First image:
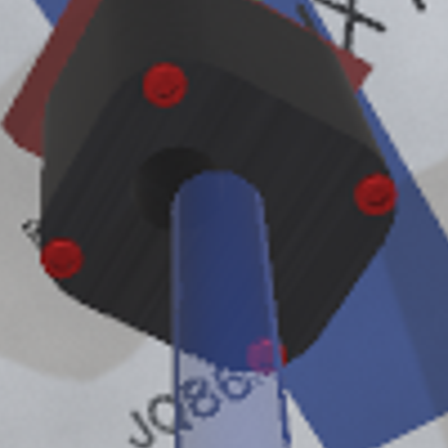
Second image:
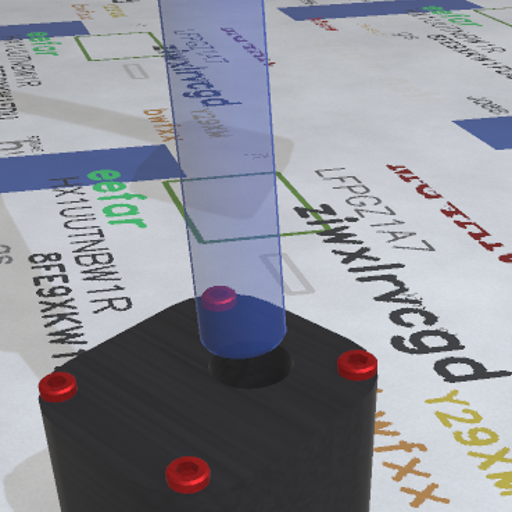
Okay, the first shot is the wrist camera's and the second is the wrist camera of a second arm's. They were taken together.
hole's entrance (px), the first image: [178, 189]
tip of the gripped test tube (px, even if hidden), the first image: [217, 209]
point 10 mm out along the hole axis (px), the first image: [182, 220]
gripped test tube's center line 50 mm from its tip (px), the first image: [231, 432]
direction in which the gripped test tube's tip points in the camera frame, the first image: [0.00, -0.51, 0.86]
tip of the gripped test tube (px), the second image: [243, 338]
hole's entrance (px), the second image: [250, 364]
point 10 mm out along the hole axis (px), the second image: [248, 307]
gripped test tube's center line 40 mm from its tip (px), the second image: [215, 52]
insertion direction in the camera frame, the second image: [0.11, 0.78, 0.61]
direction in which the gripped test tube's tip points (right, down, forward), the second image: [0.15, 0.82, 0.55]
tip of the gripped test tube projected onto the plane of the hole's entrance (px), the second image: [245, 382]
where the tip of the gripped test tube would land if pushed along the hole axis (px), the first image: [212, 185]
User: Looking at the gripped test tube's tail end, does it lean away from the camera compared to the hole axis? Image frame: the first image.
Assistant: yes
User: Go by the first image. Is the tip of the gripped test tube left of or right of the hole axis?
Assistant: right
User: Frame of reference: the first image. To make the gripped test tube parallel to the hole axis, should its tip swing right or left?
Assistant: left
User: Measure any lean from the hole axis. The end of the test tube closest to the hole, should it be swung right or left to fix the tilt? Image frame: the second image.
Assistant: It should be swung left.
